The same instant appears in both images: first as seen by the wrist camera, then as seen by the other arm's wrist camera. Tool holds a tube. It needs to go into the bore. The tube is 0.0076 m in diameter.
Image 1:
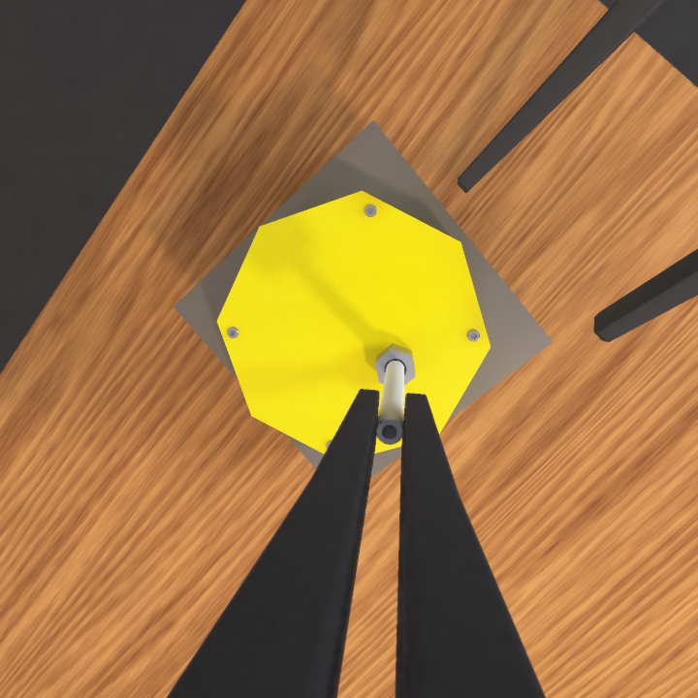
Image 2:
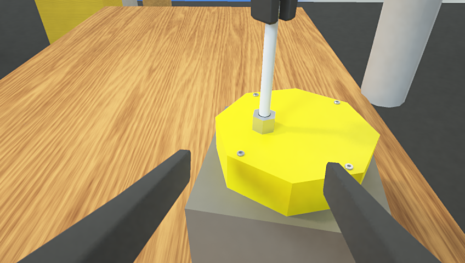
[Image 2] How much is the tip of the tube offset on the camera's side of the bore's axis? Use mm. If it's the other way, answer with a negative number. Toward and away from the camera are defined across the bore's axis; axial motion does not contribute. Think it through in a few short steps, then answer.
Image 2: tip at (264, 113), bore at (264, 113)
Image 1: tip at (395, 369), bore at (395, 369)
Let g be the gap along the axis, d the offset away from image 2's camera, and s the offset to the right in image 2
s ≈ 0.1 mm
In image 2 it looks 0.1 mm out along the axis: 0.85 g + 0.53 d = 0.1
In image 1 it looks 0.0 mm across the axis (right is positive): -0.67 d - 0.74 s = 0.0
Solving: g = 0.2 mm, d = -0.1 mm
Answer: 0.1

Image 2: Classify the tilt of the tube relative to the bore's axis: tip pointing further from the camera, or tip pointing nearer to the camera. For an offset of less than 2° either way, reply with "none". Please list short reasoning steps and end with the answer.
Tip at (264, 113)
50 mm back along its center line: (270, 45)
If it were straight, that would be at (269, 45)
The difference has a component of 0.0 px nearer to the camera
At about 0.57 px/mm, that's 0.0 / 0.57 = 0.0 mm
Its rear end leans asin(0.0 / 50) = 0° that way
Answer: none
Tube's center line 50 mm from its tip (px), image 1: (392, 404)
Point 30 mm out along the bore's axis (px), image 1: (393, 388)
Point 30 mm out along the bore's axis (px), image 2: (267, 75)
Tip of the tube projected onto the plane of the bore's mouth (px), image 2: (264, 113)
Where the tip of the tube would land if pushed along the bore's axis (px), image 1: (395, 369)
